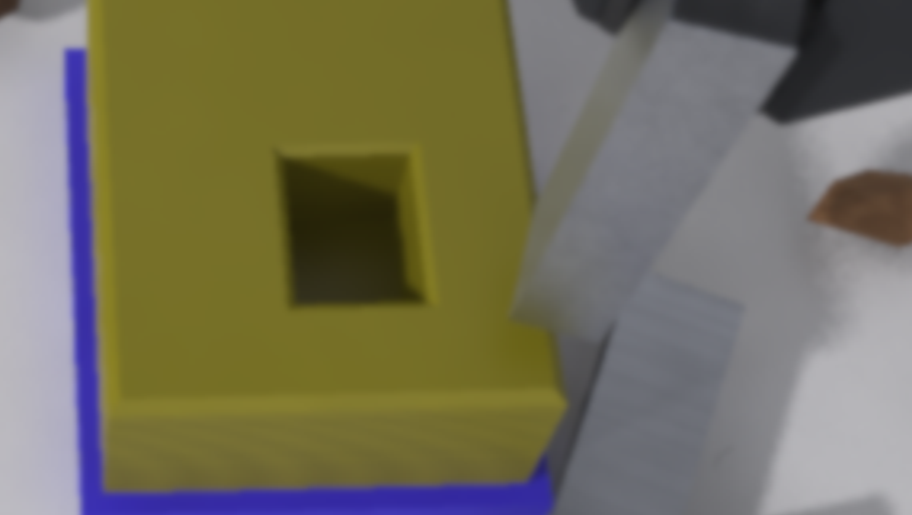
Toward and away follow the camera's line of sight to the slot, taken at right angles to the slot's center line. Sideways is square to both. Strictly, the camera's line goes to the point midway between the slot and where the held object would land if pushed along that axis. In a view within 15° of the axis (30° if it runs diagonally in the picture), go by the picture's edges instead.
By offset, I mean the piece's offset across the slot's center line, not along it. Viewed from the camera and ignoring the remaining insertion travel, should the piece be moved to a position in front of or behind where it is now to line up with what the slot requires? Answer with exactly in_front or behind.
behind

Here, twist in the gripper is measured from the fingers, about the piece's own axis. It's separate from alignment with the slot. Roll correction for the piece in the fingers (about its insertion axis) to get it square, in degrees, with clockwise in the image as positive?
19°

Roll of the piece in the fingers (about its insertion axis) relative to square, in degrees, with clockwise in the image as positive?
-19°

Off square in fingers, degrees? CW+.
-19°

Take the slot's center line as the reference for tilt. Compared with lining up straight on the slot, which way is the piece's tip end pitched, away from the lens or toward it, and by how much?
Away from the lens, 7°

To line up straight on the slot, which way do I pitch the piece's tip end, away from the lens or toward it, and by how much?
Toward the lens, 7°

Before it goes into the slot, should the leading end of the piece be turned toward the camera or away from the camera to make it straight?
toward

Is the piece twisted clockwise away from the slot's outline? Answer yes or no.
Yes

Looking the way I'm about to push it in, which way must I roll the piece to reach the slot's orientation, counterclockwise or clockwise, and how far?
Counterclockwise, 18°.

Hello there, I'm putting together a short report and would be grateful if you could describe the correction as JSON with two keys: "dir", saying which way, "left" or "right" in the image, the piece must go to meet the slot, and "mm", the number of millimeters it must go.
{"dir": "left", "mm": 26}
